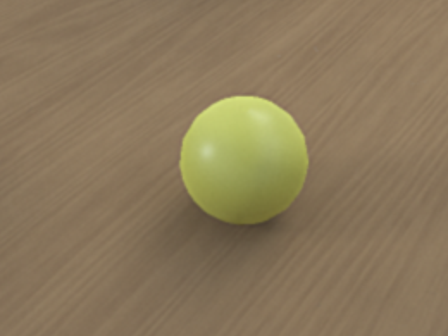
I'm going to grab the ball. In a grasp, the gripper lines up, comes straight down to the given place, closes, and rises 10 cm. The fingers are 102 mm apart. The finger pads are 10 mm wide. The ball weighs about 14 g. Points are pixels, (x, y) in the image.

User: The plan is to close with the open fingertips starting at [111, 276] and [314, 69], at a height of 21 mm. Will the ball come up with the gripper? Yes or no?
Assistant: Yes
